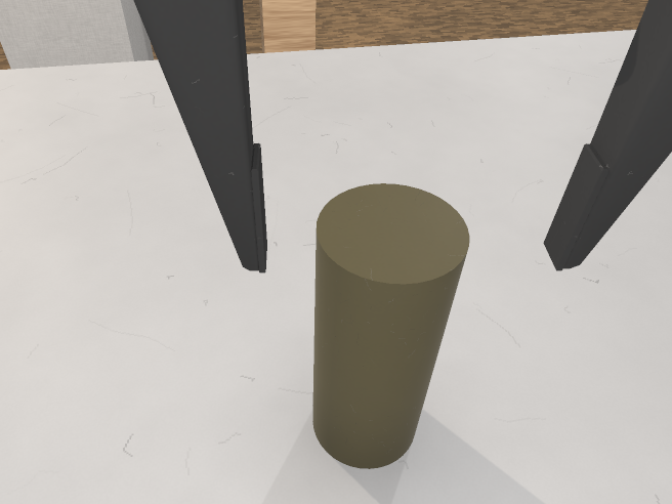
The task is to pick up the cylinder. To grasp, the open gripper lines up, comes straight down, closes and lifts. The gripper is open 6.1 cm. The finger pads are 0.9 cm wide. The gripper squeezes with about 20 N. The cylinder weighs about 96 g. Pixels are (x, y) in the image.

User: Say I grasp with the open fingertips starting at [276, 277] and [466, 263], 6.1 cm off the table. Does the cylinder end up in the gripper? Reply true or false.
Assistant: false
